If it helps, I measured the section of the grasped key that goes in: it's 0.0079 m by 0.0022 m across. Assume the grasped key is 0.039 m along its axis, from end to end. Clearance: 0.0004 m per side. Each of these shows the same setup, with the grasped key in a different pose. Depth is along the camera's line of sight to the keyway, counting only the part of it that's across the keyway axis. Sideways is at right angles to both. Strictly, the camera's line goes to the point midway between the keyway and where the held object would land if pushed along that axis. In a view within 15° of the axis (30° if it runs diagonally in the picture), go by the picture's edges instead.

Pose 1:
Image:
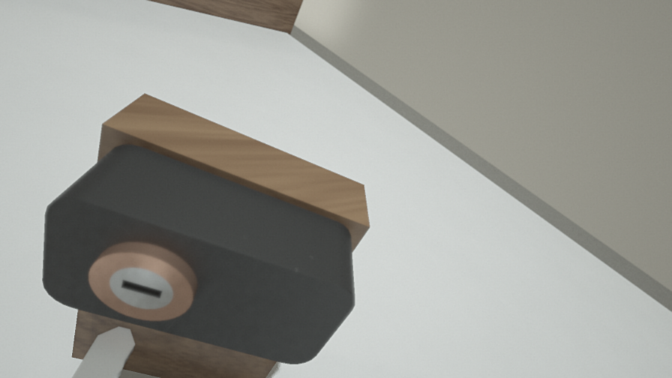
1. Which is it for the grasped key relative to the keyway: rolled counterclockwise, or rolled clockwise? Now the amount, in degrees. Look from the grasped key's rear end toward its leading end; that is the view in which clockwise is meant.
counterclockwise, 1°
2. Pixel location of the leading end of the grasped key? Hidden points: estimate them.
(123, 330)

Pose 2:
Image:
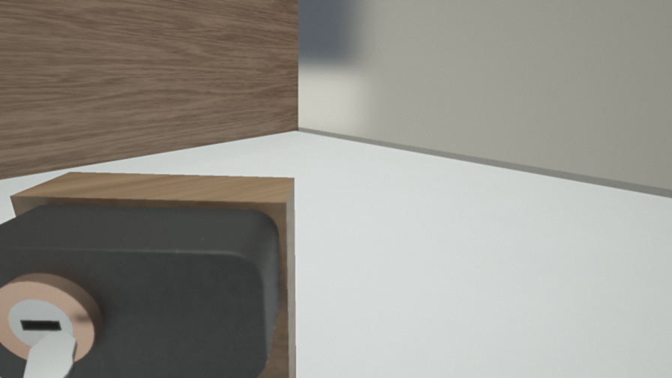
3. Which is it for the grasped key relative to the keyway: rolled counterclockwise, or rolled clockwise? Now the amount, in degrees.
clockwise, 7°
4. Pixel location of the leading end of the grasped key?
(57, 334)

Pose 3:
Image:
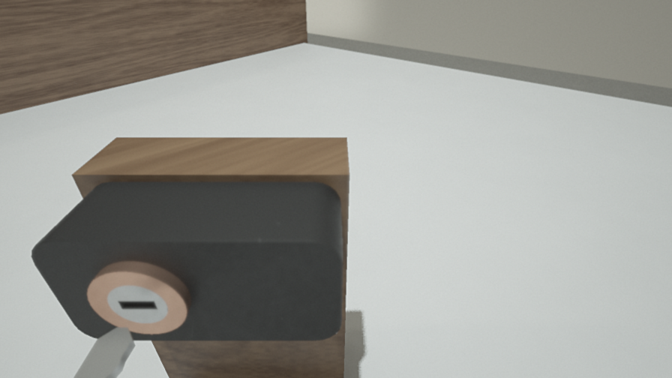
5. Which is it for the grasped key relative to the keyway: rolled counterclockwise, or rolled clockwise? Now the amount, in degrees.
0°
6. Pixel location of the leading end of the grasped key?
(123, 330)

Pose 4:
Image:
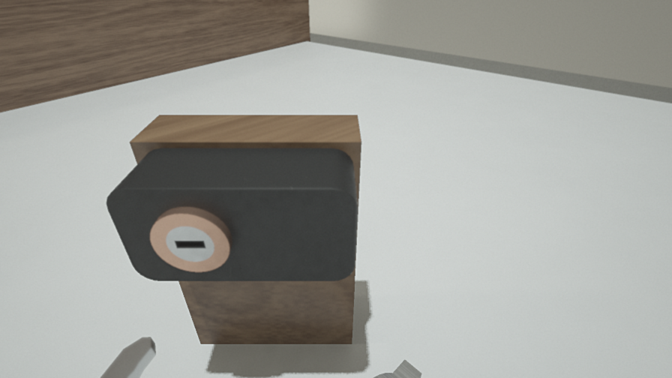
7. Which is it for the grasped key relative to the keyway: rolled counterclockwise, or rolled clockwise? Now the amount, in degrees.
counterclockwise, 16°
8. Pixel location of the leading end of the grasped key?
(148, 340)
